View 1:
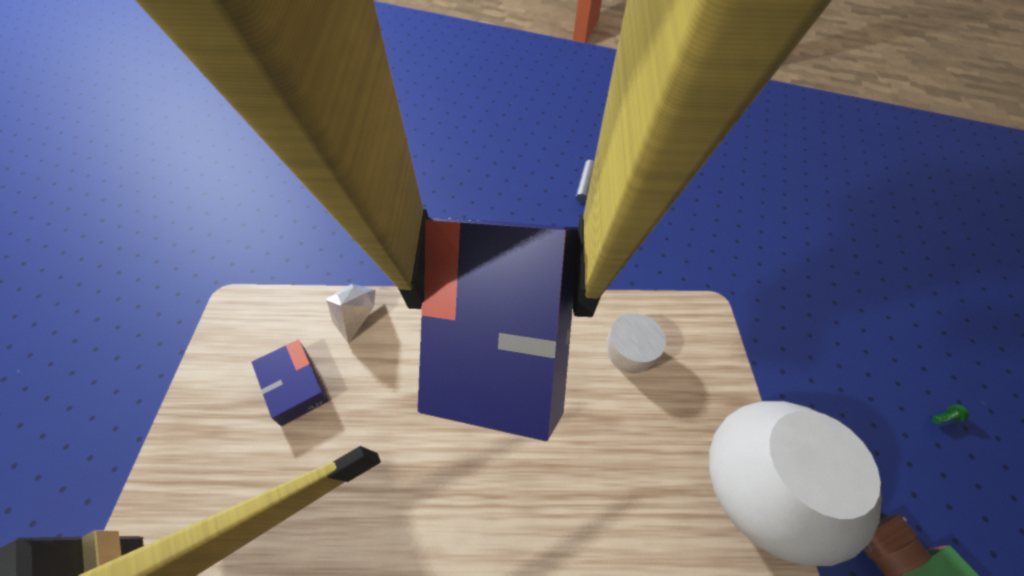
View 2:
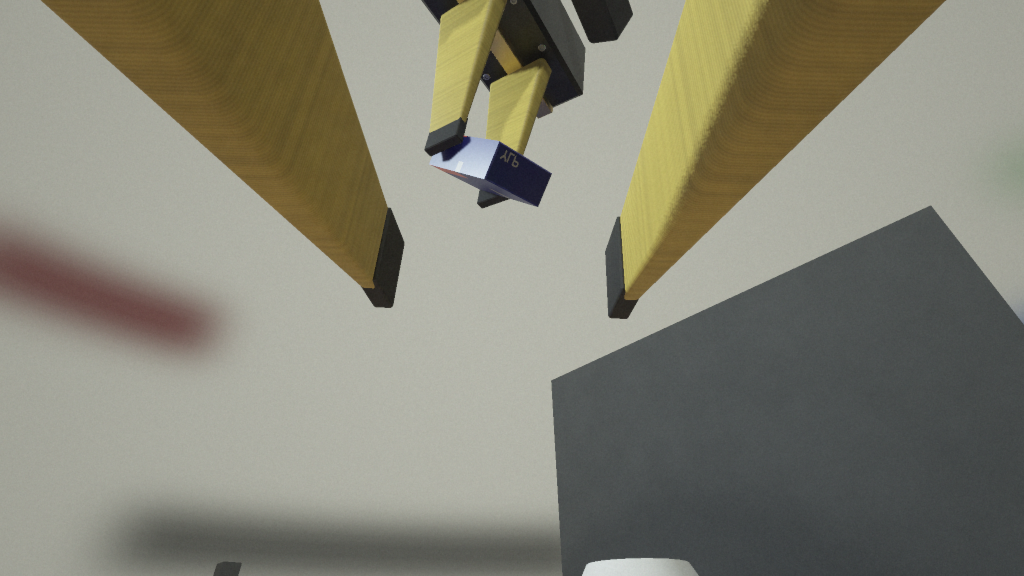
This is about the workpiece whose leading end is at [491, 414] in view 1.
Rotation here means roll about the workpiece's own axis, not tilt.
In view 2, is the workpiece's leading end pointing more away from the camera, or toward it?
toward
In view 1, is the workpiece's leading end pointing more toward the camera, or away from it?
away
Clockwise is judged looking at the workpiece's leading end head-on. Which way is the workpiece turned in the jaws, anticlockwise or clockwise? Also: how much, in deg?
anticlockwise, 17 degrees
